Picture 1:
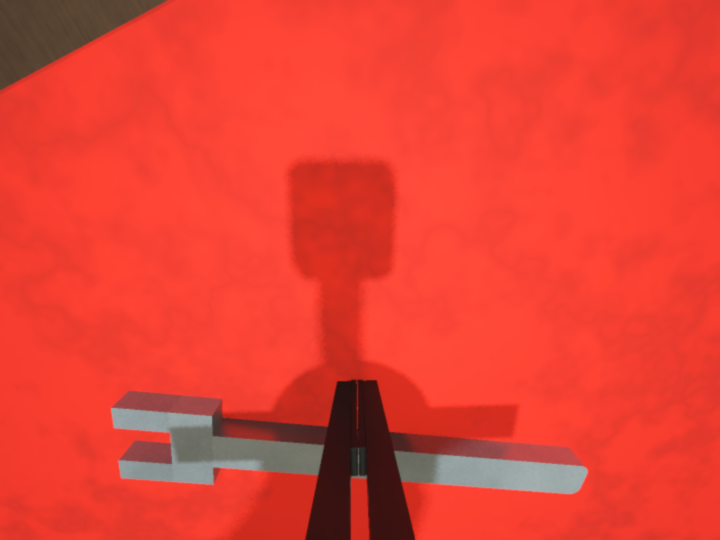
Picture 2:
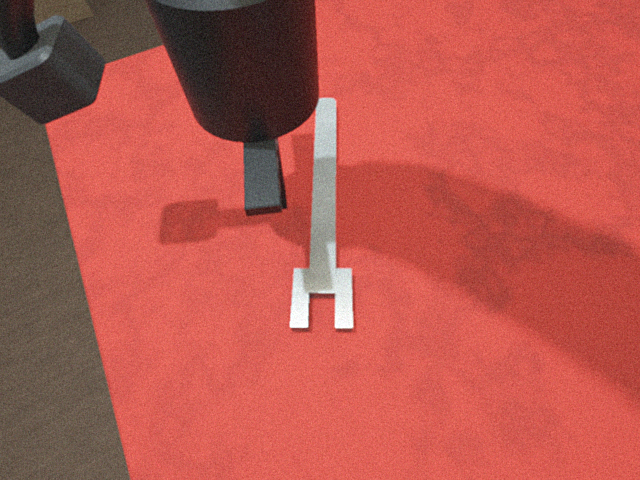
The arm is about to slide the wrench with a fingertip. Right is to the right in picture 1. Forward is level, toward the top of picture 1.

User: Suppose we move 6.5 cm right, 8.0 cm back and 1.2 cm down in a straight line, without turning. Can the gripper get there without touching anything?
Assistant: No.
